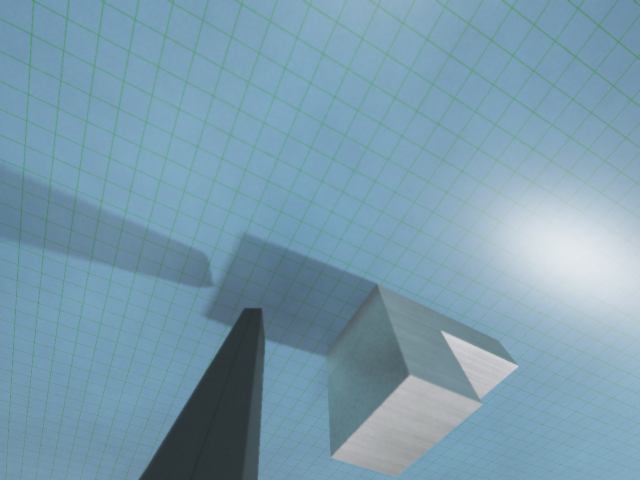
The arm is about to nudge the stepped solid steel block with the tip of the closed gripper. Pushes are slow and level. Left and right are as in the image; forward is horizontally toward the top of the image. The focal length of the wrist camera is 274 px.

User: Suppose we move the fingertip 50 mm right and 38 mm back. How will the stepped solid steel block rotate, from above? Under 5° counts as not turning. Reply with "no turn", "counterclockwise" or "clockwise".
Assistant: counterclockwise

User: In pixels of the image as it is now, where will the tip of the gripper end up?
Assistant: (381, 390)

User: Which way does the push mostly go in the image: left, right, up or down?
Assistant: right

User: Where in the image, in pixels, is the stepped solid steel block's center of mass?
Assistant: (406, 370)

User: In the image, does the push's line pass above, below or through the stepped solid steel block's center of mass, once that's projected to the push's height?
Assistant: Below it

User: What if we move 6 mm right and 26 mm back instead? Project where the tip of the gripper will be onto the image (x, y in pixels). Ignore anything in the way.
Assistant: (275, 371)
